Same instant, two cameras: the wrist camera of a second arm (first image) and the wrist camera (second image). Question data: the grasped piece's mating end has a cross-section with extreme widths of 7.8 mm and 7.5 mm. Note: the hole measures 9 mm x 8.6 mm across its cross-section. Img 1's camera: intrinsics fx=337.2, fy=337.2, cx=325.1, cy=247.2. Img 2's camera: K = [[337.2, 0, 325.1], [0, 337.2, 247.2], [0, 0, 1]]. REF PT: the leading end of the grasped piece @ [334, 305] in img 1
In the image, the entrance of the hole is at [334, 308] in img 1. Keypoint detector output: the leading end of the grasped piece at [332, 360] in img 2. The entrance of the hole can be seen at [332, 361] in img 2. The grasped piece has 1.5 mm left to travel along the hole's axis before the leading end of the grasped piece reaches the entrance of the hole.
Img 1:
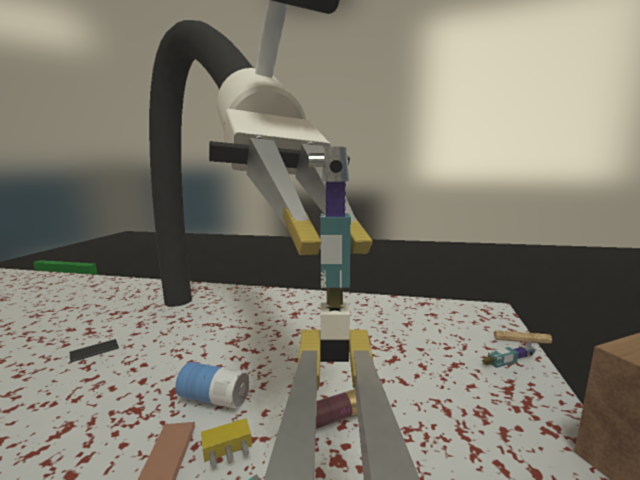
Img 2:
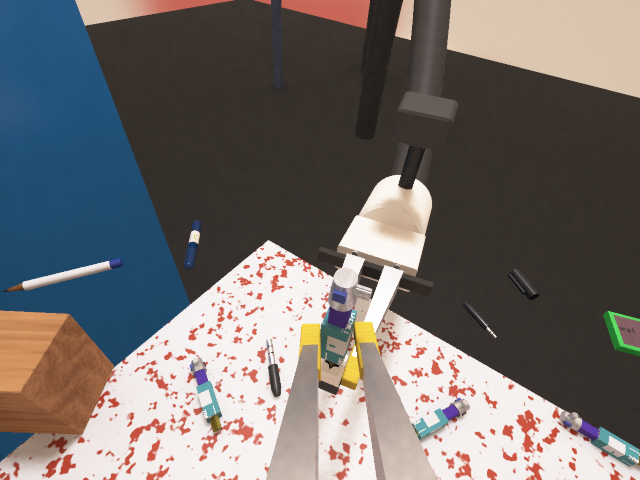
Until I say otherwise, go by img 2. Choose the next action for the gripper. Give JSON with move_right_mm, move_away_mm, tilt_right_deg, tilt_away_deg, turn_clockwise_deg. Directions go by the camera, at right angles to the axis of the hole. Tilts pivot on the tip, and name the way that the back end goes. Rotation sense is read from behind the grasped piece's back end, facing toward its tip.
{"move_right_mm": 0.0, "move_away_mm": 0.0, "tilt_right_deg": 0, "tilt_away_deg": 0, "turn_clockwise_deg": 0}
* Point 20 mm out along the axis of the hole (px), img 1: [335, 267]
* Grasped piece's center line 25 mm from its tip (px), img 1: [335, 253]
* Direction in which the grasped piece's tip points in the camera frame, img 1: [0.00, 0.97, 0.24]
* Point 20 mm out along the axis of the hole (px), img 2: [335, 343]
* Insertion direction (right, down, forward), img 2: [-0.06, 0.70, 0.71]
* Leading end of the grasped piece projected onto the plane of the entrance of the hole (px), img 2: [332, 361]
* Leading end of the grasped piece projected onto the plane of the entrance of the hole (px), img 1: [334, 308]
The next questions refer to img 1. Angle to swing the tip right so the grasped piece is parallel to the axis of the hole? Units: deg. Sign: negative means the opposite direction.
0
